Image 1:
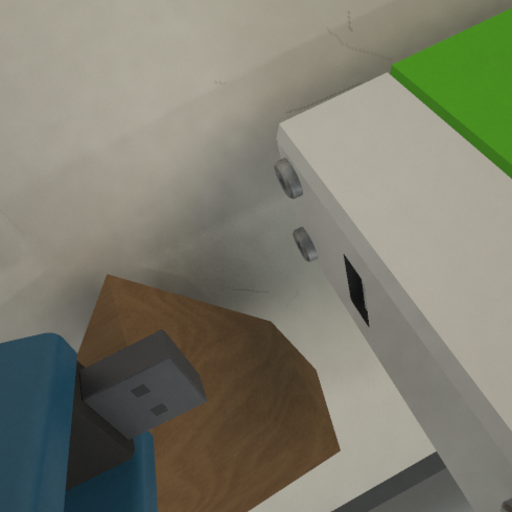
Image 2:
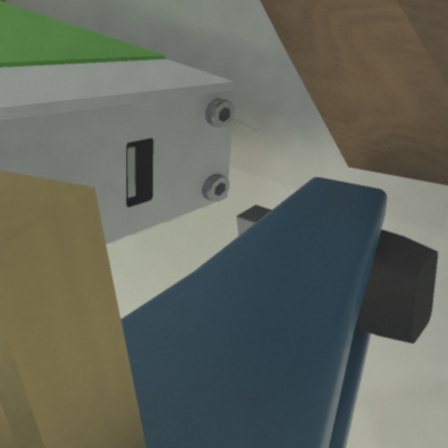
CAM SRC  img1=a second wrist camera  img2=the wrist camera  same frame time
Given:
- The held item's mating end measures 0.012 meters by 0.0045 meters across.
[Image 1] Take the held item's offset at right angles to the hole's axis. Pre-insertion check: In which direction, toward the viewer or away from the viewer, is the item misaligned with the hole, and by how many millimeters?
Toward the viewer, 4.1 mm
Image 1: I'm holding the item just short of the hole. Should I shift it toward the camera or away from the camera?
I should shift it away from the camera.
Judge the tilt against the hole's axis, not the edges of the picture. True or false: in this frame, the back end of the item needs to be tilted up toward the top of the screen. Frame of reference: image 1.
True
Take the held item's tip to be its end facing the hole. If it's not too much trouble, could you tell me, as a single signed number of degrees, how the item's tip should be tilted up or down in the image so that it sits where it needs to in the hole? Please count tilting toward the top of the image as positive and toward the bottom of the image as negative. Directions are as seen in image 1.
-2°
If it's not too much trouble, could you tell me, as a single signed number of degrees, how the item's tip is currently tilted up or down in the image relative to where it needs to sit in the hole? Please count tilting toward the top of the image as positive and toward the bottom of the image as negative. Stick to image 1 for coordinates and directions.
+2°
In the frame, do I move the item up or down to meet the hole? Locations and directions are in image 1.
down
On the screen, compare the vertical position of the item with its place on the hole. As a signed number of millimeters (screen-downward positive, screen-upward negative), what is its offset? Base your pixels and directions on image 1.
-0.6 mm
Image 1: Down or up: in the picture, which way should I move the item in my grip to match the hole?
down
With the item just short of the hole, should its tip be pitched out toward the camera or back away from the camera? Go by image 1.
Back away from the camera
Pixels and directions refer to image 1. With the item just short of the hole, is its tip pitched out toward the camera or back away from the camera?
Out toward the camera
